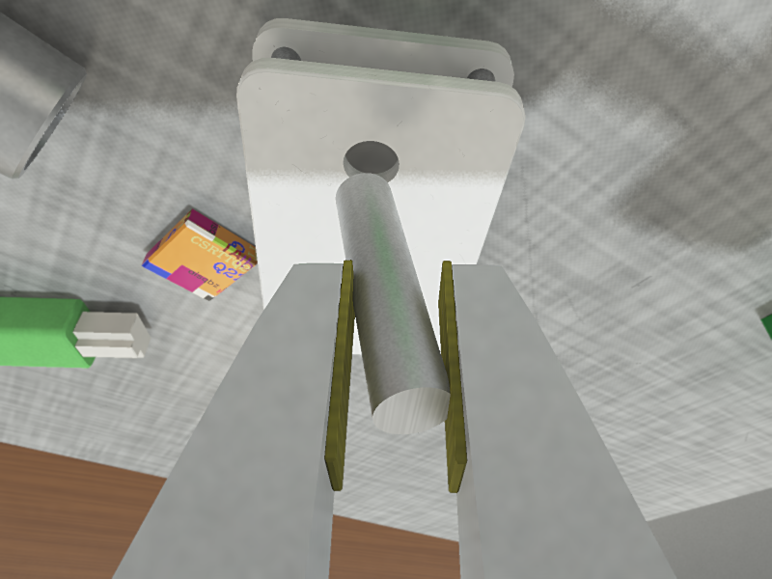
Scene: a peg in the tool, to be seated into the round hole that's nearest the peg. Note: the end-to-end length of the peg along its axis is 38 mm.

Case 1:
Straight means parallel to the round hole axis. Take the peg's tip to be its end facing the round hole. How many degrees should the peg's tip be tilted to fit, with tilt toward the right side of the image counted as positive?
10°
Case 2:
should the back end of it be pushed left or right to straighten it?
left
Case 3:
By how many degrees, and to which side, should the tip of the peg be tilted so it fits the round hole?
10° to the right
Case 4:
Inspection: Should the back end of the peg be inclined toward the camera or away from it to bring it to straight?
The back end should be inclined 6° away from the camera.
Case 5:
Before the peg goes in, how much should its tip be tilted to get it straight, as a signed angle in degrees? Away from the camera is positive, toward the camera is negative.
-6°
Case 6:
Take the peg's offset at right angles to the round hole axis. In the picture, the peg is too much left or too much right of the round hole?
Too much left
